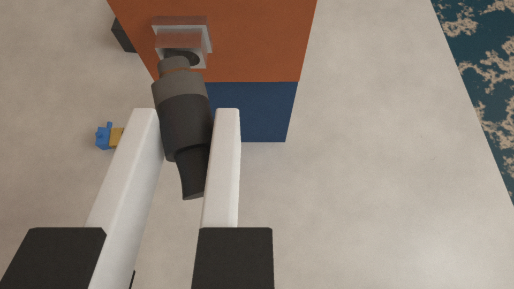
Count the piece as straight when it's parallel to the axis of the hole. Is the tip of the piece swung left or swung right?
It's swung left.
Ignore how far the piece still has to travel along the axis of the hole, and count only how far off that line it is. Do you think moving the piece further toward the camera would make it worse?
No
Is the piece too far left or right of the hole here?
left
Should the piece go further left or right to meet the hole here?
right
